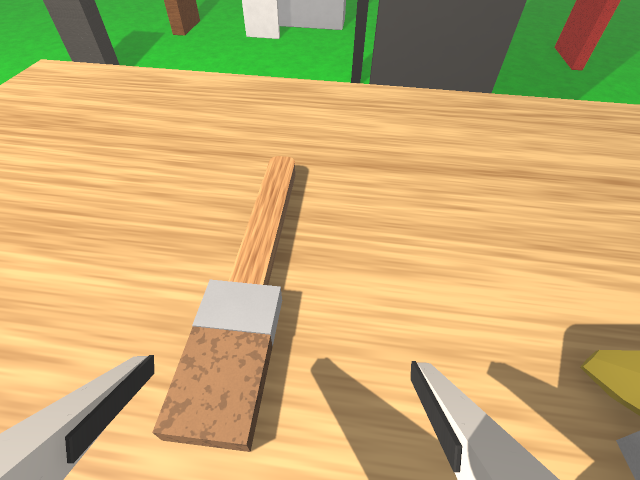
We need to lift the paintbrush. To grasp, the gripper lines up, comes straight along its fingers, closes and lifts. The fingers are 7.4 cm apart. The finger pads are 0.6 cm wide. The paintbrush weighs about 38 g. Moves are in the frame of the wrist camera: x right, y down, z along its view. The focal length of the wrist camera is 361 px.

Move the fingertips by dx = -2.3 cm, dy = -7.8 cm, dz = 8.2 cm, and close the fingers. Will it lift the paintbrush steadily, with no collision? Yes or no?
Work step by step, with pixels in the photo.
Open fingertips: (182, 159) and (325, 162)
Their height above the table: 5.2 cm
Way in: clear.
Between the pads: nothing. They close 4.9 cm to the side of it.
Answer: No

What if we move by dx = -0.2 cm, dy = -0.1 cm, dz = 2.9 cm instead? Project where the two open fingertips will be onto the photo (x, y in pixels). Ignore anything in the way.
(184, 333) and (385, 338)

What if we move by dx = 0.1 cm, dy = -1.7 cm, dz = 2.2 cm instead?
(187, 294) and (398, 299)
